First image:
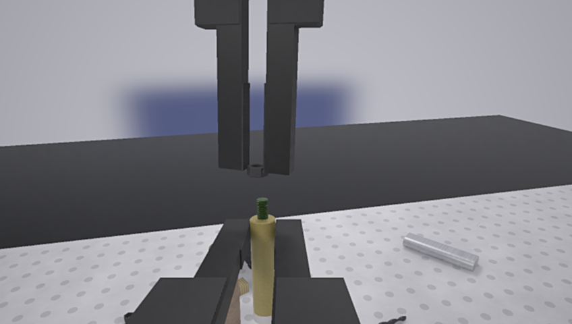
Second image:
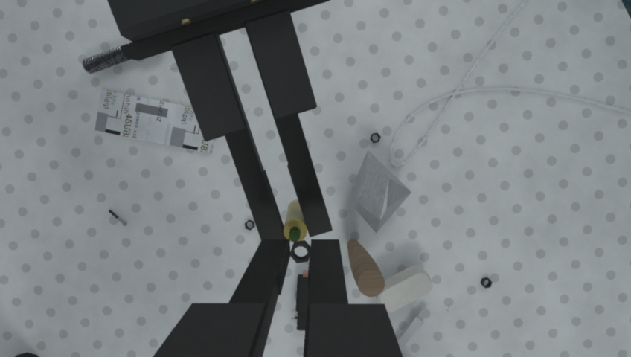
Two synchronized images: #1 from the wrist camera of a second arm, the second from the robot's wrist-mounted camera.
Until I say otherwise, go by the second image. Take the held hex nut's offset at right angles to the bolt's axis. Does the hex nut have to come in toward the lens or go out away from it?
in
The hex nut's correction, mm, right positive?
-4 mm
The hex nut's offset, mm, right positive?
4 mm
